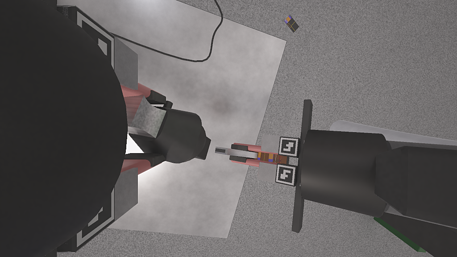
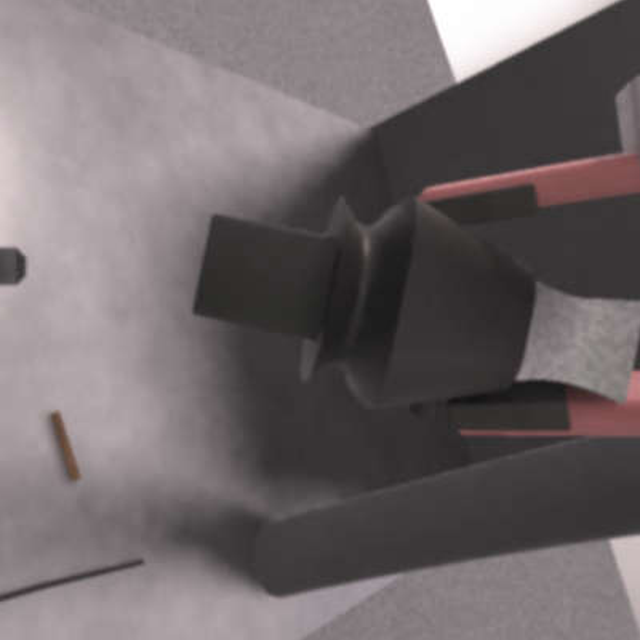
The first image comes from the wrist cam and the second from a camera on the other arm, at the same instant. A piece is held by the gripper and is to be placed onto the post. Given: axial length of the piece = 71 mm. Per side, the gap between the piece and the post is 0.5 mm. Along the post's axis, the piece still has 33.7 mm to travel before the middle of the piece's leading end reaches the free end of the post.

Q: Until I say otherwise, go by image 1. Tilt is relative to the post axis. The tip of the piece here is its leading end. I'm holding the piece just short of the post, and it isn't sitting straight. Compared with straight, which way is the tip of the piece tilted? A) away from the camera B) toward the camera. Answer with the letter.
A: A
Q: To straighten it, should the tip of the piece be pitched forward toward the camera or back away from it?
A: The tip should be pitched forward toward the camera.
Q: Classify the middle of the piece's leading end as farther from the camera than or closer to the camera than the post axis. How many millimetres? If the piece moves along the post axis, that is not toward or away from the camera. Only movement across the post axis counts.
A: 1.7 mm closer
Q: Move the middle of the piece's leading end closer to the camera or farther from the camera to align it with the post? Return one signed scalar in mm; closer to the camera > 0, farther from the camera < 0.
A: -1.7
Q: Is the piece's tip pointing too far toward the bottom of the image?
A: Yes
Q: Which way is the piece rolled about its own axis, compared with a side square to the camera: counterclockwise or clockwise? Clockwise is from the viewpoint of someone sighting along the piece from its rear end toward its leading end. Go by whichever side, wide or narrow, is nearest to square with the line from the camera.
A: counterclockwise
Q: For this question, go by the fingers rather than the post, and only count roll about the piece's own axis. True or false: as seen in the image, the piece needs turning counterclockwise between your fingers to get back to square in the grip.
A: True
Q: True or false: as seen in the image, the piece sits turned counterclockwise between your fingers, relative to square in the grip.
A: False
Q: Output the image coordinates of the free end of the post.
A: (220,150)
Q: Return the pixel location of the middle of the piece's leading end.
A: (194,146)
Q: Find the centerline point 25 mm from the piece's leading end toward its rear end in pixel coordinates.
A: (176,137)
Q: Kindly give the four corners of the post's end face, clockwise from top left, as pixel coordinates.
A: (215,148), (225,149), (225,152), (215,151)
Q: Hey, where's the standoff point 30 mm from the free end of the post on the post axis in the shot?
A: (196,147)
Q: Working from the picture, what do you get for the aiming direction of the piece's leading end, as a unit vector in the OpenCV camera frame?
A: [0.34, 0.37, 0.86]
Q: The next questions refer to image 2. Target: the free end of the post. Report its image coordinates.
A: (28,266)
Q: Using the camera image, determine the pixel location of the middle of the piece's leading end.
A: (209,266)
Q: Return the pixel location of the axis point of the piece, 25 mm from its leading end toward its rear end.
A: (340,293)
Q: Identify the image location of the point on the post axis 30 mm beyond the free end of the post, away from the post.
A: (188,266)
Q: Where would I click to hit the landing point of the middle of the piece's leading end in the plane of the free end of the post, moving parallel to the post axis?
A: (28,266)
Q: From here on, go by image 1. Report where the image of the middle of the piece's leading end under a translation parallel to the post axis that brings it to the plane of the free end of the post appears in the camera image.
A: (221,150)
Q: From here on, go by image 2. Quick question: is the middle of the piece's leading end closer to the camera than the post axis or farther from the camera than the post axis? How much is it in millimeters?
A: 1.7 mm closer
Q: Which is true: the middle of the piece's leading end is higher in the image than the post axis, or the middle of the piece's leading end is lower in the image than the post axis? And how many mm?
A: 0.0 mm
